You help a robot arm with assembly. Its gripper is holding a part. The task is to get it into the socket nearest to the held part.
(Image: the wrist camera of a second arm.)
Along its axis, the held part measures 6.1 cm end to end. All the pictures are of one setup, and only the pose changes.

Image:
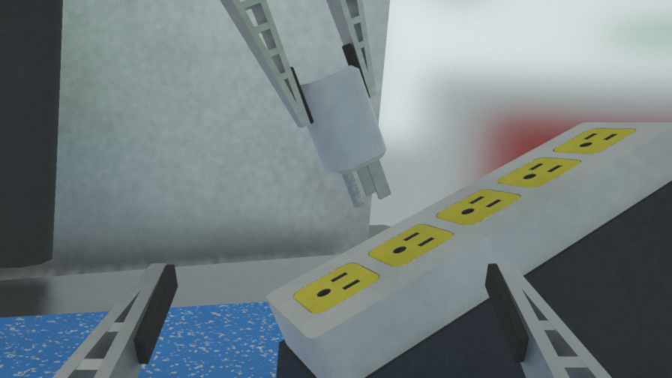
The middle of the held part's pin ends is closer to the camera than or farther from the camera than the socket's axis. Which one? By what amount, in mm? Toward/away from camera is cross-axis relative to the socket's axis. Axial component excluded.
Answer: farther, 5.6 mm

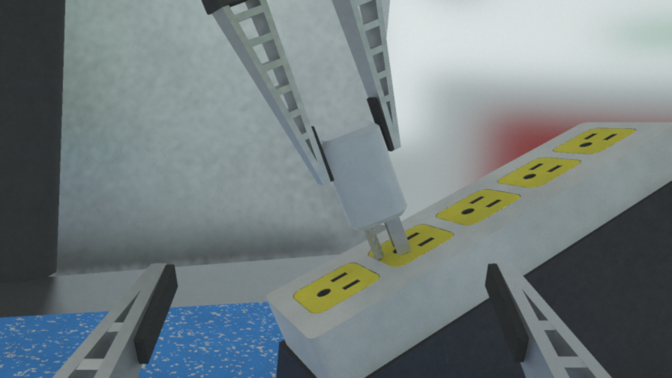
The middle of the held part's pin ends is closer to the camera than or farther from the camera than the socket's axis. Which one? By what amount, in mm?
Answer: closer, 4.0 mm

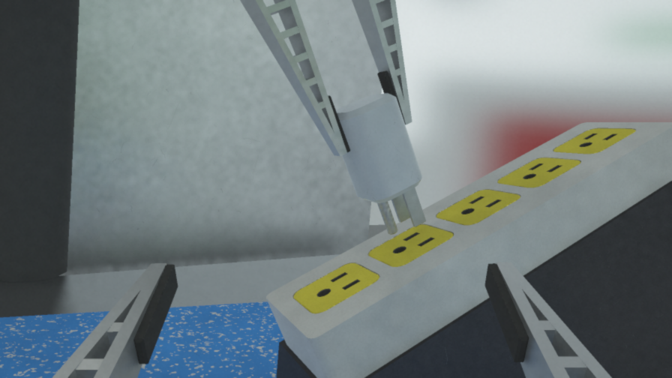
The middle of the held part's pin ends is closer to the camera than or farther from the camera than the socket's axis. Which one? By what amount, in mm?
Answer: 0.0 mm

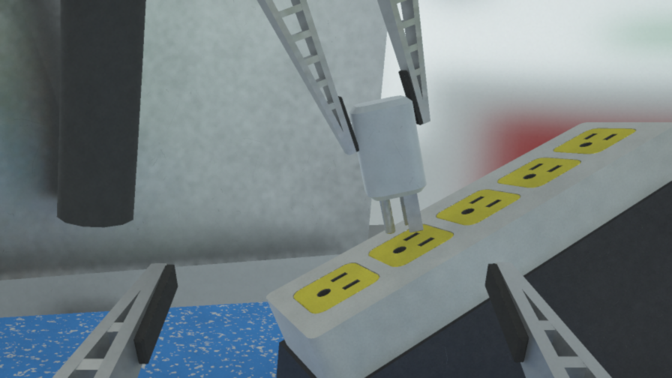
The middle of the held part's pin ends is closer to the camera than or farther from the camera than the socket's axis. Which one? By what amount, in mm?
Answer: farther, 1.8 mm
